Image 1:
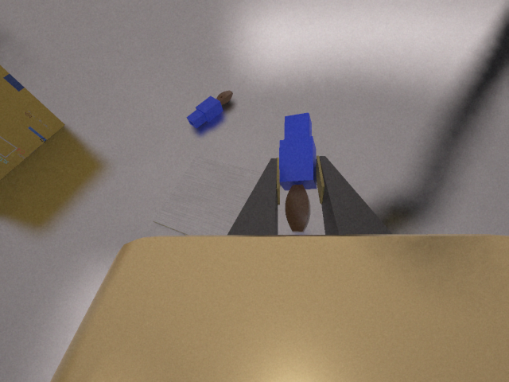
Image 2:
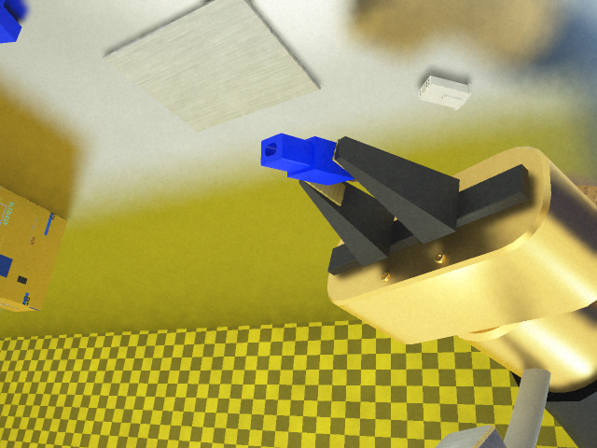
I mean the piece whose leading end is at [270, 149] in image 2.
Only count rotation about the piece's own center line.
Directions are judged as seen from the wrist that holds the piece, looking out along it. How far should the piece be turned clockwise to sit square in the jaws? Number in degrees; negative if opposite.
13

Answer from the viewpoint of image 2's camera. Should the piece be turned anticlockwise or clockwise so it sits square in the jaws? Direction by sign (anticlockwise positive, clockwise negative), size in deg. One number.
13

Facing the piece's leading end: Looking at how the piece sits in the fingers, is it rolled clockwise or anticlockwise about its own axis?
clockwise
